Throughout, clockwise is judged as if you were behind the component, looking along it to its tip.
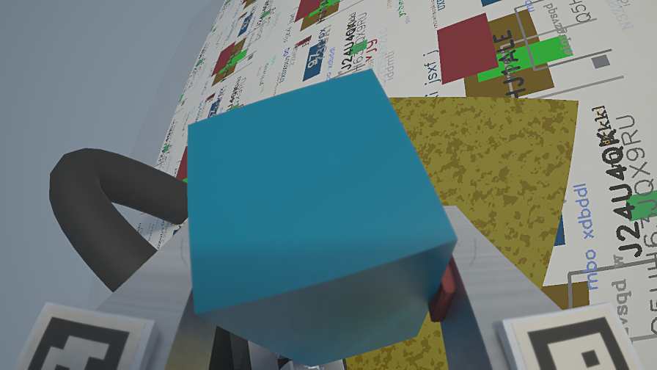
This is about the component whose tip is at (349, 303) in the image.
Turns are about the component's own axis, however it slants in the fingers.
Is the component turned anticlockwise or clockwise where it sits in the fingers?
Anticlockwise

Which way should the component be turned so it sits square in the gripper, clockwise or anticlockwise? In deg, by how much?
Clockwise, 14°
